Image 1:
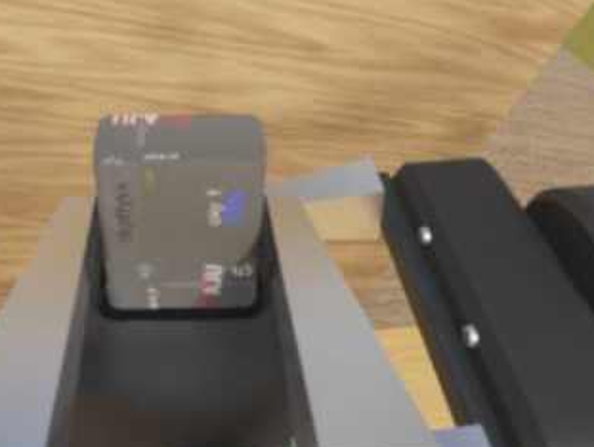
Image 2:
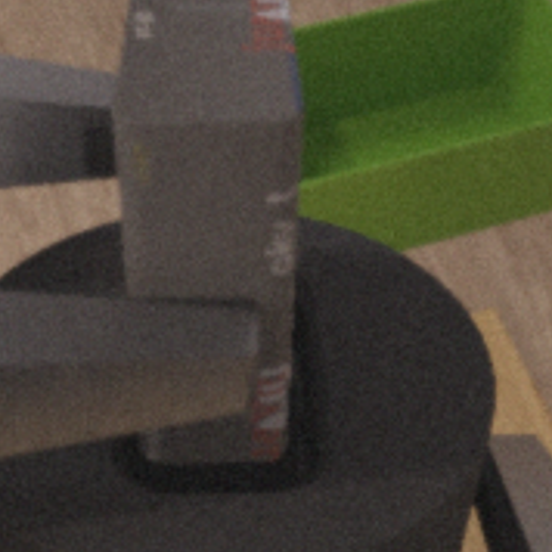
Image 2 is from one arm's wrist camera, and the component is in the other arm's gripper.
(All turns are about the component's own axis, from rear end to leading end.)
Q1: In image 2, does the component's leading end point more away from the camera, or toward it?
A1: away
